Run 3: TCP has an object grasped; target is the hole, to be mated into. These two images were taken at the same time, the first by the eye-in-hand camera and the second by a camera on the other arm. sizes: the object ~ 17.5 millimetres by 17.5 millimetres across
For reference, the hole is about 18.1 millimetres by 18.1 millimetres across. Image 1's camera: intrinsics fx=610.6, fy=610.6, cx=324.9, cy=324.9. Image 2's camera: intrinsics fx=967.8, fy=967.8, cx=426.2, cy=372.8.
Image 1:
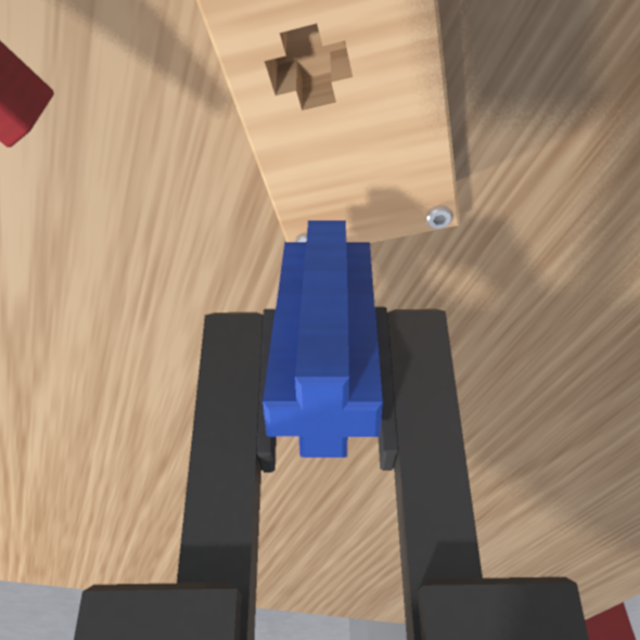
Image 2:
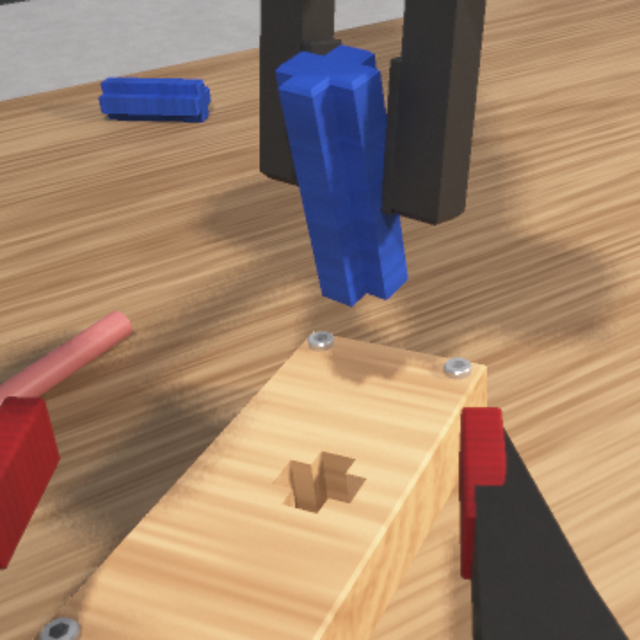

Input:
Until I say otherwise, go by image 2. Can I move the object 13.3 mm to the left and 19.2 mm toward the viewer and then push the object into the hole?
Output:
No. Swing the object's rear end 4 degrees to the right and 8 degrees away from the viewer, pivoting on its tip. Twist it 13 degrees anticlockwise, as seen from its rear end. Then make that move, and guide it straight in.
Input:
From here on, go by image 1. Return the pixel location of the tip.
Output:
[327, 255]
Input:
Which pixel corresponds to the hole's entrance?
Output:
[309, 69]
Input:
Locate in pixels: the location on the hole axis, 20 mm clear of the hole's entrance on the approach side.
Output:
[309, 114]
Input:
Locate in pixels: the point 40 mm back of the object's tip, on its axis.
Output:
[323, 390]
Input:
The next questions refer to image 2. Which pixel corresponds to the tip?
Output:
[363, 281]
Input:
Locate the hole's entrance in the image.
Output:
[319, 481]
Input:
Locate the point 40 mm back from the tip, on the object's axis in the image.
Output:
[332, 103]
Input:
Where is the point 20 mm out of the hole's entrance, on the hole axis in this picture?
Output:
[309, 404]
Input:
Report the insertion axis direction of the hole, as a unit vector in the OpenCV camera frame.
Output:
[0.03, 0.82, 0.57]
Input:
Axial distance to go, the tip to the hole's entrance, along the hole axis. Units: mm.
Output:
35.9 mm
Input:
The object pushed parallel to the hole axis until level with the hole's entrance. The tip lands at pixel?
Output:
[374, 419]
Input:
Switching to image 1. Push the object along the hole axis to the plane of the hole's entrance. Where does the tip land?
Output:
[324, 160]
